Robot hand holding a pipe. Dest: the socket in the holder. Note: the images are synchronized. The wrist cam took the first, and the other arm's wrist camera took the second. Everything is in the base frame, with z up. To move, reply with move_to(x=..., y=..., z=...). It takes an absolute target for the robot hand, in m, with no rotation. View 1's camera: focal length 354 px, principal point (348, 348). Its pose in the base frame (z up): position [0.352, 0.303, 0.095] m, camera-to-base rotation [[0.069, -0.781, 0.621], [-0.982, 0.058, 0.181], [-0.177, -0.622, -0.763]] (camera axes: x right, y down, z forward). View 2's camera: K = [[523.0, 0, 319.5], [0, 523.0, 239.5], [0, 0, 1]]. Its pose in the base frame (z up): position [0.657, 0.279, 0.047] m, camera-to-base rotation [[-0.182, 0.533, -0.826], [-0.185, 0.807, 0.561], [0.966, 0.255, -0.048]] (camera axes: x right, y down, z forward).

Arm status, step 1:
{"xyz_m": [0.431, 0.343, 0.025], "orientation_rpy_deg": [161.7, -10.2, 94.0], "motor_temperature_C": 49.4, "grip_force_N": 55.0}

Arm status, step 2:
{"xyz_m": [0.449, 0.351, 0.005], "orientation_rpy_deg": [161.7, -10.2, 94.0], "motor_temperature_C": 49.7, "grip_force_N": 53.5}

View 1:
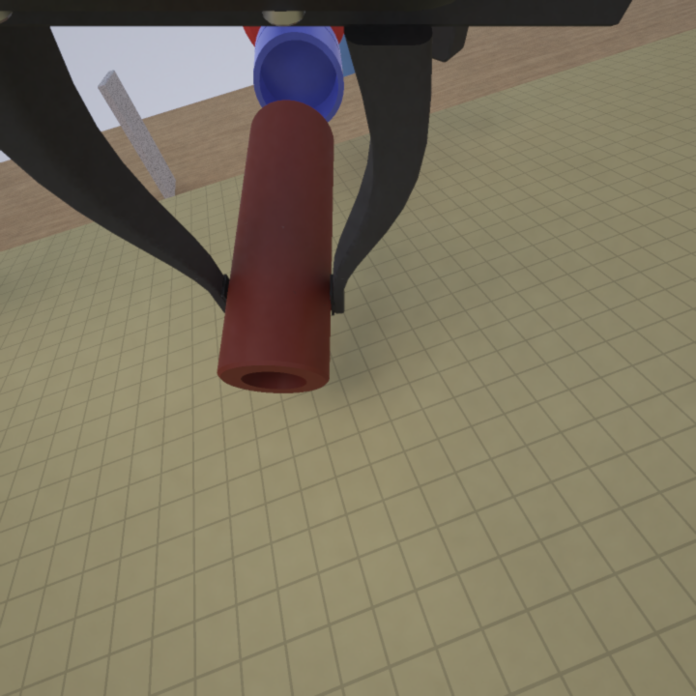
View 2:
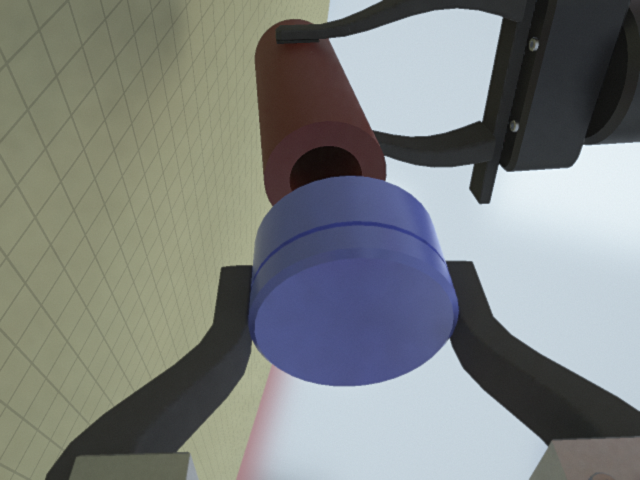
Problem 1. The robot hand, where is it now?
[0.449, 0.351, 0.005]

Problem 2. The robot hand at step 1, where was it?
[0.431, 0.343, 0.025]
